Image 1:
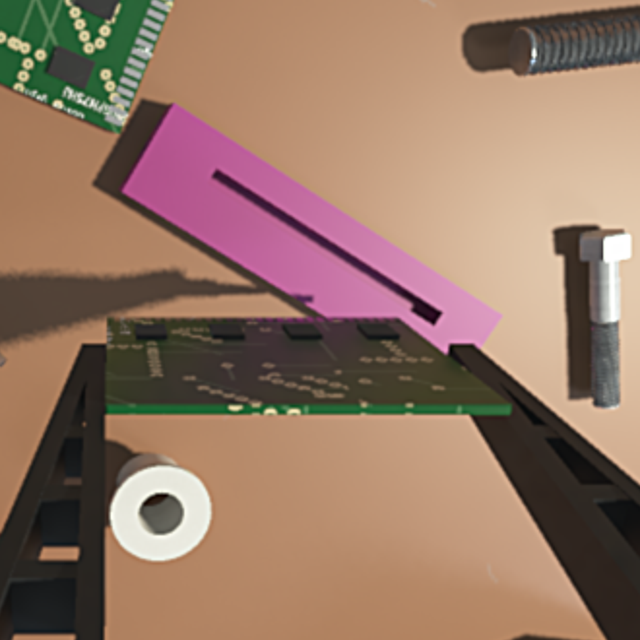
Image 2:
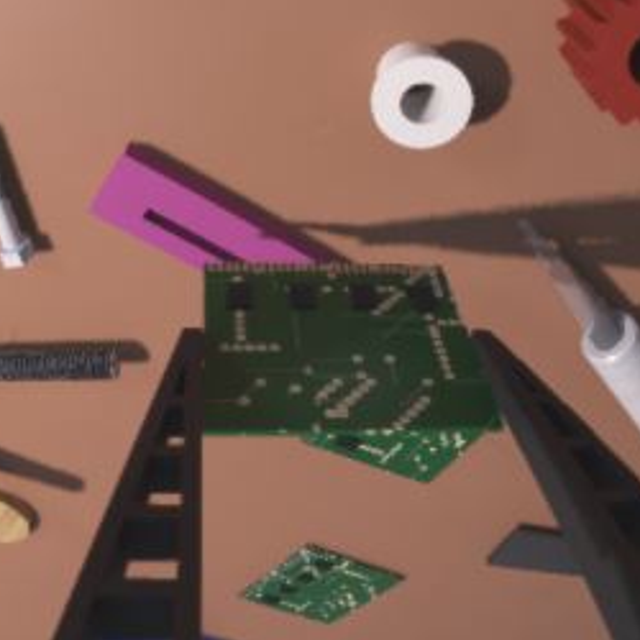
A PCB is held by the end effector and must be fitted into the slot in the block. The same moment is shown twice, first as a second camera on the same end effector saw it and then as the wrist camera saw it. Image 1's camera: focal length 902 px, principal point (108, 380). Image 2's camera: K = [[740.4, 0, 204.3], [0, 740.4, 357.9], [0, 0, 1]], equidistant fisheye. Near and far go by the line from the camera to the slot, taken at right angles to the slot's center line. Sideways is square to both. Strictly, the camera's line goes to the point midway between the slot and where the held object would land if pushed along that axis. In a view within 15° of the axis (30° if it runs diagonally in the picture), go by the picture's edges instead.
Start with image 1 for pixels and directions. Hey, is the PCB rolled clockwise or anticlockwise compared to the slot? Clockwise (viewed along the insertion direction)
anticlockwise
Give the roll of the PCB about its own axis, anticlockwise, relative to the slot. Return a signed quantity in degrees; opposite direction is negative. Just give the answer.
+31.2
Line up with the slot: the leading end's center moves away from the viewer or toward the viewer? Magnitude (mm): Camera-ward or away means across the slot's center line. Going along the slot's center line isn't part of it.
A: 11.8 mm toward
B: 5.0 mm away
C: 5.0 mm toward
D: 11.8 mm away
D
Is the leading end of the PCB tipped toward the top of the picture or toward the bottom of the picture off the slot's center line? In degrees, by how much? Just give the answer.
5.1 degrees up
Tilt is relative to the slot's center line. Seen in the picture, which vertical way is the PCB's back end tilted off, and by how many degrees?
Down, 5.1°
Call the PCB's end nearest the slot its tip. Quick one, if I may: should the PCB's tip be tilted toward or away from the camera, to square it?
Toward
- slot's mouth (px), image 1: (329, 250)
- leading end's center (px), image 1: (251, 320)
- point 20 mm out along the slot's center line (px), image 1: (363, 262)
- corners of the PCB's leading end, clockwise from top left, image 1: (111, 316), (393, 316), (392, 324), (111, 324)
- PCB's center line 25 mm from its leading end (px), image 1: (273, 354)
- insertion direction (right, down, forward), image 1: [-0.10, -0.25, 0.96]
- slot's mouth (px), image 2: (244, 266)
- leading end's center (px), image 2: (324, 265)
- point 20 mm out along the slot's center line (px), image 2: (240, 317)
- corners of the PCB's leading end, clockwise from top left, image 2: (206, 261), (437, 264), (436, 270), (206, 267)
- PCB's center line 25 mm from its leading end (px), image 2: (339, 332)
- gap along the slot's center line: 13.1 mm
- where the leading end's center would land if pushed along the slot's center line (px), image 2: (323, 233)
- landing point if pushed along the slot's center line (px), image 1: (236, 308)
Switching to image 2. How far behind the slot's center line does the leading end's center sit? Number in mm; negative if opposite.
-11.4
